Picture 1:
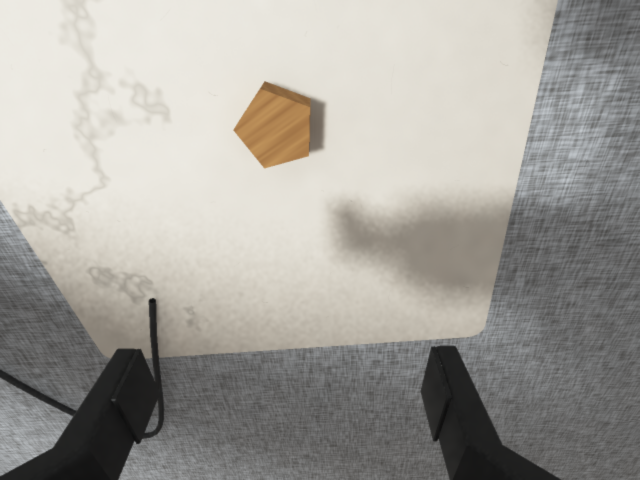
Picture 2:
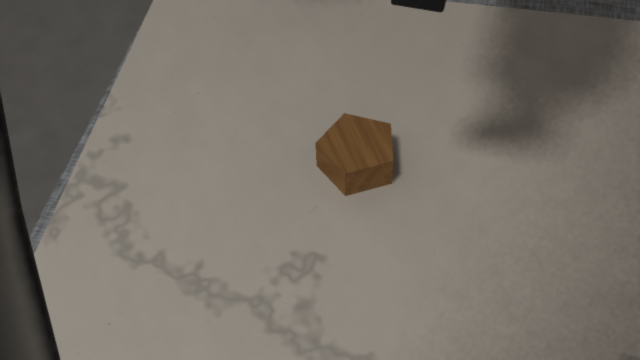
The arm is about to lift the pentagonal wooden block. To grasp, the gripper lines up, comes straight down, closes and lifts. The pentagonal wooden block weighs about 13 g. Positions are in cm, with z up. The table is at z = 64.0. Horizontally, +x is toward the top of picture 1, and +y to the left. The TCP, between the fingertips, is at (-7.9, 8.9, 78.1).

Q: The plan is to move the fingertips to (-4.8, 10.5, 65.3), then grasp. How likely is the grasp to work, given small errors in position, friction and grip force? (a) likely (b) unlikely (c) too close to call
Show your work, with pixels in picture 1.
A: Open fingertips: (197, 128) and (346, 126)
Their height above the table: 1.3 cm
Way in: clear.
The fingers overlap it by 0.5 cm from their tips.
Width at the pads: 3.9 cm
Once gripped, the pads press on it head-on.
Weight: about 13 g
Center of mass: (277, 126), 0.1 cm horizontally from the middle of where it's gripped
The pads can hold that.
Answer: a
